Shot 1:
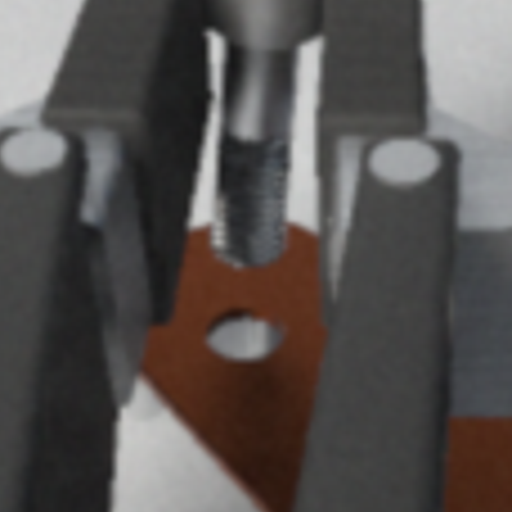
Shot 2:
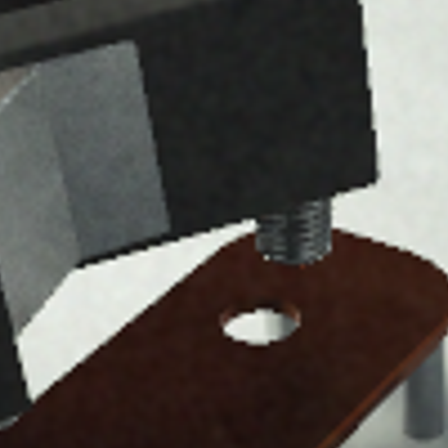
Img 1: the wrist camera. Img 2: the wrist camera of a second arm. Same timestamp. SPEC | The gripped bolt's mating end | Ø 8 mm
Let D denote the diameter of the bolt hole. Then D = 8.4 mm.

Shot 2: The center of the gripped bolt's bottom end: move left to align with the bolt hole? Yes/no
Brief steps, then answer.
Leading end at (294, 244), bolt hole at (260, 319)
Gap along the axis ≈ 8.7 mm
Pushed straight in, it lands at (296, 313)
Its miss has a component of 36.4 px right
Scale that way ≈ 9.42 px/mm
Offset = 36.4 / 9.42 = 3.9 mm
Final answer: yes
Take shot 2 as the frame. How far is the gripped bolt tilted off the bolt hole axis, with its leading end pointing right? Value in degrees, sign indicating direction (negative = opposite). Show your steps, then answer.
Leading end at (294, 244)
10 mm back along its center line: (294, 166)
If it were straight, that would be at (290, 160)
The difference has a component of 2.9 px right
At about 9.95 px/mm, that's 2.9 / 9.95 = 0.3 mm
Its rear end leans asin(0.3 / 10) = 2° that way, so its leading end points left
Final answer: -2
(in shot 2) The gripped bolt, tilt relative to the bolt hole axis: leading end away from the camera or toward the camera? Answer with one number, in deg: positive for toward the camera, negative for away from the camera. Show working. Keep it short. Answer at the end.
Leading end at (294, 244)
10 mm back along its center line: (294, 166)
If it were straight, that would be at (290, 160)
The difference has a component of 5.2 px toward the camera
At about 4.99 px/mm, that's 5.2 / 4.99 = 1.0 mm
Its rear end leans asin(1.0 / 10) = 6° that way, so its leading end points away from the camera
Final answer: -6
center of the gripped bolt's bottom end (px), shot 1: (247, 246)
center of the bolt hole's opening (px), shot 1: (245, 331)
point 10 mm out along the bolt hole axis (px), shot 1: (239, 260)
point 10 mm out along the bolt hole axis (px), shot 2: (256, 239)
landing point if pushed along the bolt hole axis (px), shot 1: (251, 308)
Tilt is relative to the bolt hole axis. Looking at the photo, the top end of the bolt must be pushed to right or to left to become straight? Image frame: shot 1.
left
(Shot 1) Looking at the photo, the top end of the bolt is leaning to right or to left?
right
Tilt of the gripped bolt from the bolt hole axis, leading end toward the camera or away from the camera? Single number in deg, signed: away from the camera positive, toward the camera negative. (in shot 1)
1
